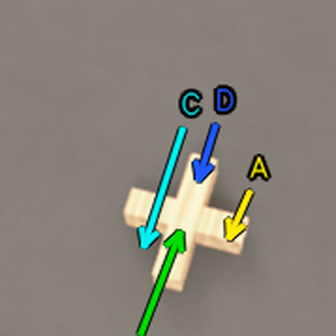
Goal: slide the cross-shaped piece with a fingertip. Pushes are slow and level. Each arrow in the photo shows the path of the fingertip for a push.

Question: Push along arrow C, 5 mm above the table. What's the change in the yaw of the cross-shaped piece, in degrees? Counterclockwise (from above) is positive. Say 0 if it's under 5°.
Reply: 45

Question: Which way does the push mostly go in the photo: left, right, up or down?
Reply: down
